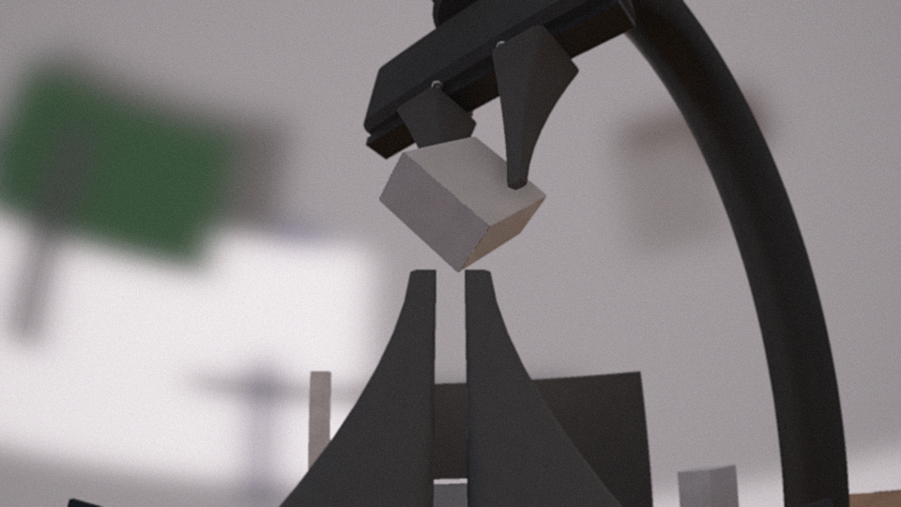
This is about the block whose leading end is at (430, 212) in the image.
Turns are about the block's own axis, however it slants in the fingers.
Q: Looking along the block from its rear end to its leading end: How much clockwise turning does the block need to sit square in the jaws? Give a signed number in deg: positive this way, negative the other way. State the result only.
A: -29.8
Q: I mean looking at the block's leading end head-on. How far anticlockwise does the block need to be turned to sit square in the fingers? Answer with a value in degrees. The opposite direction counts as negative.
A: -29.8
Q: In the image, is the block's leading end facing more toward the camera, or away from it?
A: Toward
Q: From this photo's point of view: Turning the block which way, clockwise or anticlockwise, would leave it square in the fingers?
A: Clockwise
